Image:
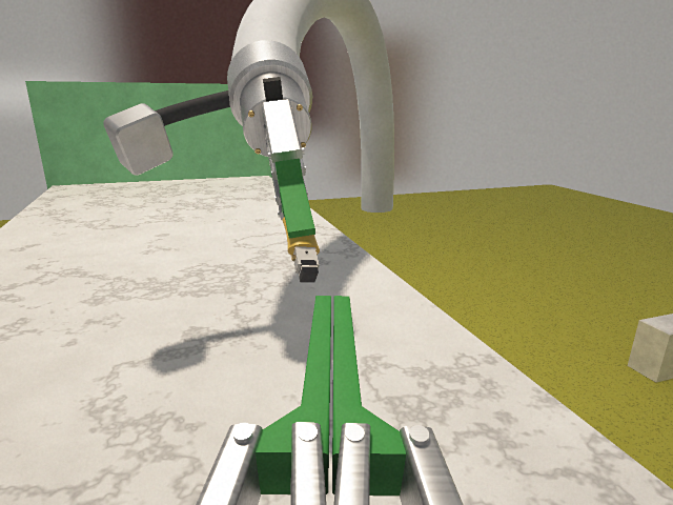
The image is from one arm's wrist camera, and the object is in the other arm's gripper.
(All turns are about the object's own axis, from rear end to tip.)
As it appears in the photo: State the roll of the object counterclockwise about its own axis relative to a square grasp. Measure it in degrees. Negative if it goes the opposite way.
-17
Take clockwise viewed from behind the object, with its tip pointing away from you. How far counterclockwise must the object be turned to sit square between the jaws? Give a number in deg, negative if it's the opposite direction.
-17
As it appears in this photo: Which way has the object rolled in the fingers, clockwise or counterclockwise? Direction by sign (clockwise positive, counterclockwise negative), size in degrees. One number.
17
